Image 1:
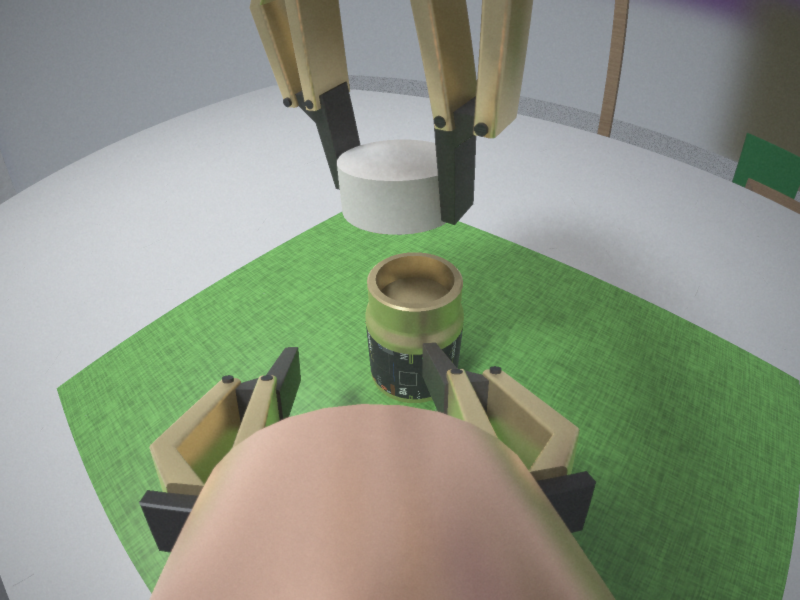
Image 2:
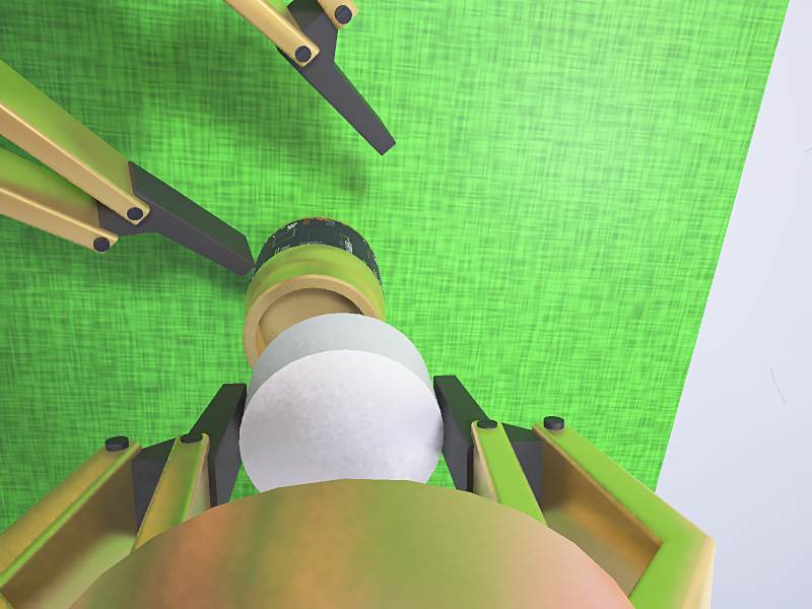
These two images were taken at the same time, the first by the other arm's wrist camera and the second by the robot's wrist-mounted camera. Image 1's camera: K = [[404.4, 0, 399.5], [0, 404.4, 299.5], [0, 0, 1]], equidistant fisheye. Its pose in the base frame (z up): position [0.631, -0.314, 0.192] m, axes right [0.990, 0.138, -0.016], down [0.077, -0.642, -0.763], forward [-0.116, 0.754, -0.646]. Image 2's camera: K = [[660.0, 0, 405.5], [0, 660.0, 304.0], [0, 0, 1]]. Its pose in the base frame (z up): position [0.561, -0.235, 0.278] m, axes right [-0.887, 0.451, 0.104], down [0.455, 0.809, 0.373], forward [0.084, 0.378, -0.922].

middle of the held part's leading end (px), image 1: (399,205)
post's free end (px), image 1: (415,277)
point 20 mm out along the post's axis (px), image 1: (415,244)
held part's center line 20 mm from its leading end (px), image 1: (398,165)
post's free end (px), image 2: (313,341)
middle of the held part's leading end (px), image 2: (341,395)
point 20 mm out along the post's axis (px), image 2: (312,368)
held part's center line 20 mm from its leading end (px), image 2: (342,433)
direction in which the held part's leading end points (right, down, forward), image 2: [-0.12, -0.37, 0.92]
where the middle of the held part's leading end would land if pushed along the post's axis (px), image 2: (339,341)
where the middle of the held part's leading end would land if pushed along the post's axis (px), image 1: (401,271)

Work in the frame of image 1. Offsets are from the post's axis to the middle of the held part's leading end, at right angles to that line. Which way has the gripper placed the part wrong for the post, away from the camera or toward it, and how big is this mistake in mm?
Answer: Away from the camera, 5 mm.

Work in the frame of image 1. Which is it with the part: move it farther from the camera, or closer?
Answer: Move it closer to the camera, 5 mm.

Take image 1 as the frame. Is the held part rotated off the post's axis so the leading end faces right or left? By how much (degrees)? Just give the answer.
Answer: right, 1°

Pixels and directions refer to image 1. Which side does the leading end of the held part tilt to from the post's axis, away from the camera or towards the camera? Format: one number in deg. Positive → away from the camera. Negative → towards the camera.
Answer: 0
